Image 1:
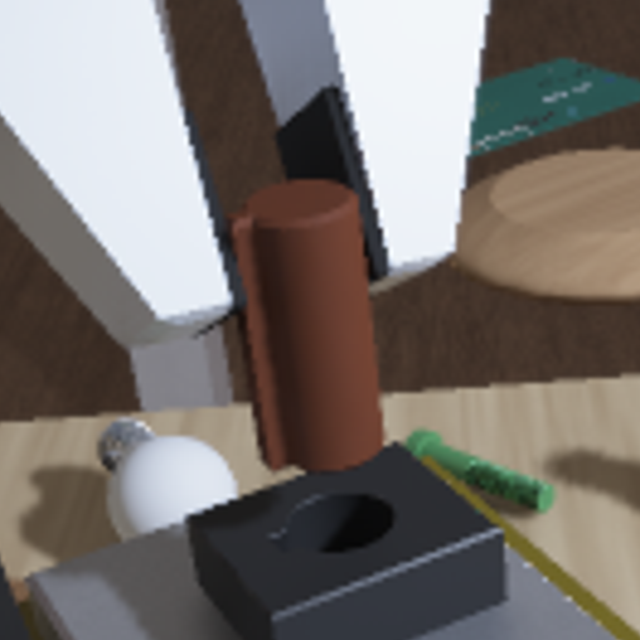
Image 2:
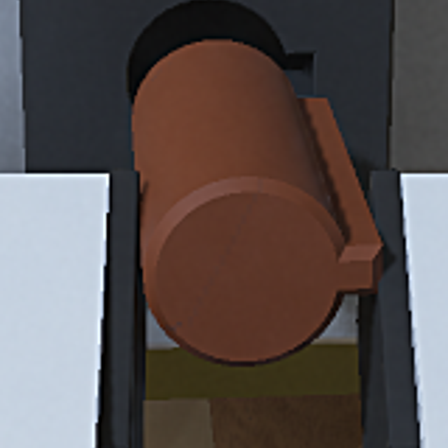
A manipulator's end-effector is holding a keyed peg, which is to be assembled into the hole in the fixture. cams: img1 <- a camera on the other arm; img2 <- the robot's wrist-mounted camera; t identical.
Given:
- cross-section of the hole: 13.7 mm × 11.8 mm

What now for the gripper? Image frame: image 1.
It's lined up and straight, so slide it straight in.
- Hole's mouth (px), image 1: (340, 520)
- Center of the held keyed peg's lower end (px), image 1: (331, 448)
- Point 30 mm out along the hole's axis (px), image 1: (305, 267)
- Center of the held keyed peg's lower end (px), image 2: (215, 117)
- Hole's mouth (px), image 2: (208, 78)
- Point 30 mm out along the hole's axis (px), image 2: (239, 231)
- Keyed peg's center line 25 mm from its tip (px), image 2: (243, 258)
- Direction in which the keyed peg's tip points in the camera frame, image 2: [-0.07, -0.34, 0.94]
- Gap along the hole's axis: 9 mm
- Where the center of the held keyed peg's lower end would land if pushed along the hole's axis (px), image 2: (207, 77)
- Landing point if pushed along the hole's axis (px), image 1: (341, 520)
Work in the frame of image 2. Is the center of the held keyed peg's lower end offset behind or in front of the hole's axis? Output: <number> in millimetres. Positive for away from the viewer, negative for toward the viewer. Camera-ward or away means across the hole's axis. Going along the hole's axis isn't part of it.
0
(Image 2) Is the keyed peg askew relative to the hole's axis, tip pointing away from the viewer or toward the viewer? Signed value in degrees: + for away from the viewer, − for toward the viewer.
0.1
